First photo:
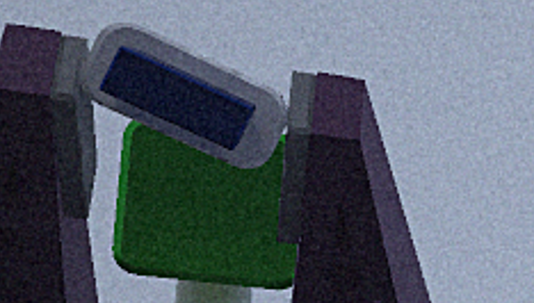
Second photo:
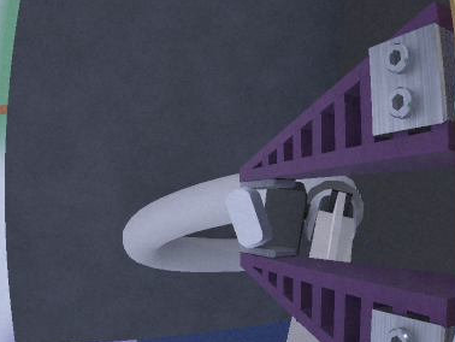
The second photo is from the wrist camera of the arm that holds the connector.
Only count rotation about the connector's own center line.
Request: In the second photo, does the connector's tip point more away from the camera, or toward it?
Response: away
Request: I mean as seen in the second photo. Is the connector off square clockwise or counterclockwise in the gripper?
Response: counterclockwise
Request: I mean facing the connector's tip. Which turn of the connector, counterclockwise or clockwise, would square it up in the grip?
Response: counterclockwise
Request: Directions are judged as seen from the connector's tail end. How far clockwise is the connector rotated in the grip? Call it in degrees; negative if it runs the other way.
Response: -19
